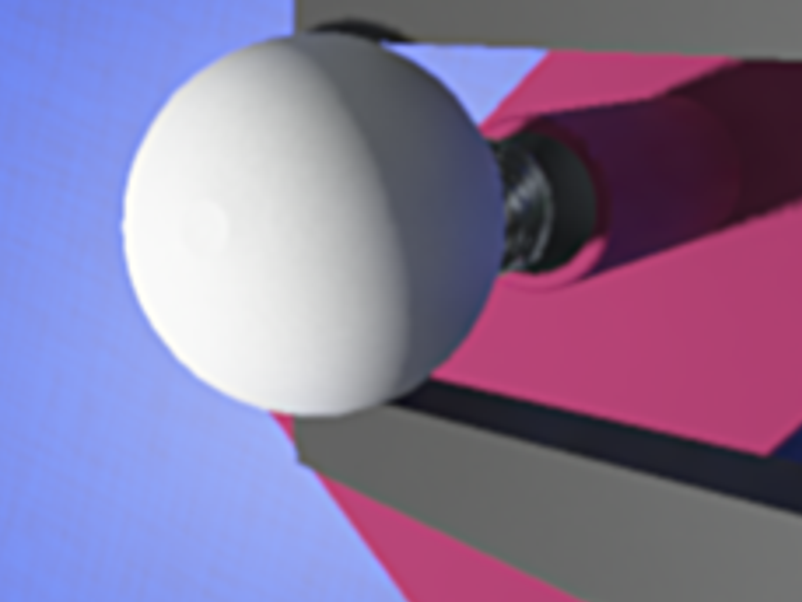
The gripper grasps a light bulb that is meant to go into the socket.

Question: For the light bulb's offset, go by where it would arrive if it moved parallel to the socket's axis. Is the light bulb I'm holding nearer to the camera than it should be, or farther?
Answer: It's farther than it should be.
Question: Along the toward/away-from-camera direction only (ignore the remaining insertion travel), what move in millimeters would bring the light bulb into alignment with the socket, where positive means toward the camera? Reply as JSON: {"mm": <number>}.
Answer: {"mm": 1.3}
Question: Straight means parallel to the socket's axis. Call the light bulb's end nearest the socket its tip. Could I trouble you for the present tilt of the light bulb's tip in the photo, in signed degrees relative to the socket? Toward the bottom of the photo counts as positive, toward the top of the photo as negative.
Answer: +4.0°
